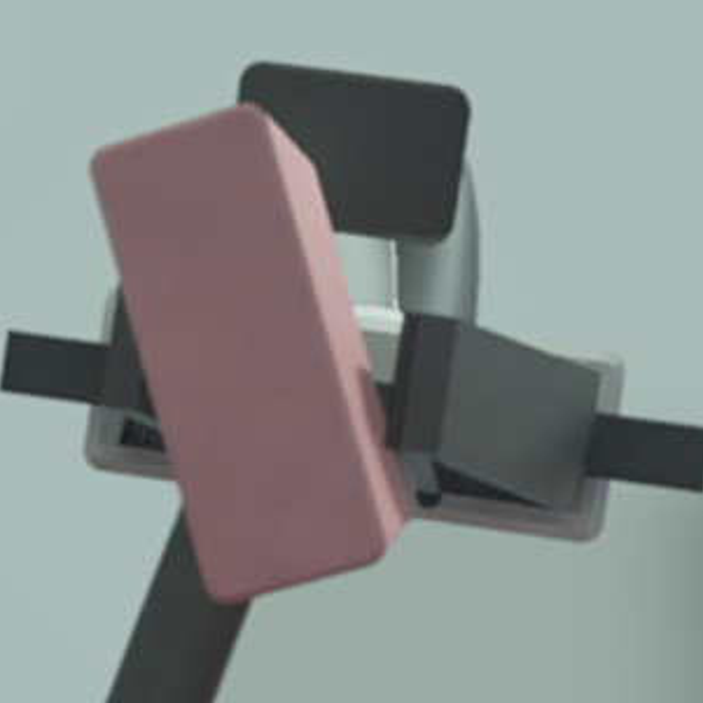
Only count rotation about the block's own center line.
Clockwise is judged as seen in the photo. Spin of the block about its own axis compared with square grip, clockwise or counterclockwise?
counterclockwise
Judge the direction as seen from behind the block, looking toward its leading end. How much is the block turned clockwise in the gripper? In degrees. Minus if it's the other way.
23.9
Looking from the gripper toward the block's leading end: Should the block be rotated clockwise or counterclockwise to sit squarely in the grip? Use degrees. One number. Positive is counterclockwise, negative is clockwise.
23.9
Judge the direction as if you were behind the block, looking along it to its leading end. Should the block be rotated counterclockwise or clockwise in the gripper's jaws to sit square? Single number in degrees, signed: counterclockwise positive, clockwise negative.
23.9
